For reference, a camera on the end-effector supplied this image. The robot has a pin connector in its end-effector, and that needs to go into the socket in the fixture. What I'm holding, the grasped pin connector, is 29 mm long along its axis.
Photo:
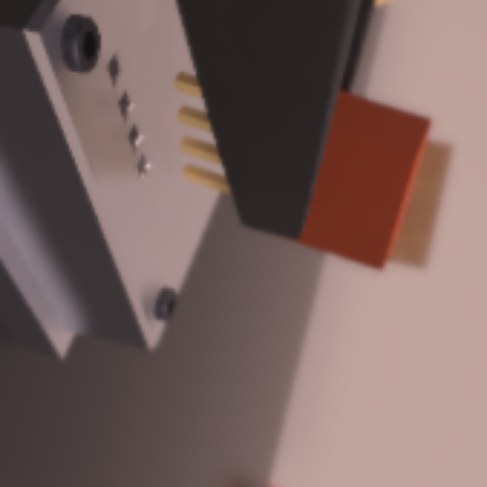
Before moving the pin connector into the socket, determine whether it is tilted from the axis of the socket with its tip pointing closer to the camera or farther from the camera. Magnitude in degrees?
0 degrees

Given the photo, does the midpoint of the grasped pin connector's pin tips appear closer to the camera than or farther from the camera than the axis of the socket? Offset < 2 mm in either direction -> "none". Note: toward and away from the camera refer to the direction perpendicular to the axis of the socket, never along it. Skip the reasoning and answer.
Farther

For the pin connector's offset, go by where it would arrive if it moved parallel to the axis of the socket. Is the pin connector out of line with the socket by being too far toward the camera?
No

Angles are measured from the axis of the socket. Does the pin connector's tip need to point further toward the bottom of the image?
Yes

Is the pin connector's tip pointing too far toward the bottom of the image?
No

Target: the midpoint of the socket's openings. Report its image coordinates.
(130, 120)

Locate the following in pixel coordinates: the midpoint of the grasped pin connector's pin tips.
(181, 128)

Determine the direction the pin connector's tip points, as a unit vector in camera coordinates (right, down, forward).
[-0.93, -0.34, 0.15]

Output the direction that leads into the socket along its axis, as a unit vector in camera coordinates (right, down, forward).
[-0.96, -0.22, 0.18]

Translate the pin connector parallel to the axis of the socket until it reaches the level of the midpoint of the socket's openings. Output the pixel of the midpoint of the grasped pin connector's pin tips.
(150, 123)

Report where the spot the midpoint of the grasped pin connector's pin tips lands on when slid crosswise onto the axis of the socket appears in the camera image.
(164, 126)

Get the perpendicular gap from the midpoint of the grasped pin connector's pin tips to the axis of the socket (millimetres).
6.0 mm

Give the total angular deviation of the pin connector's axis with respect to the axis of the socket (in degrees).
8 degrees
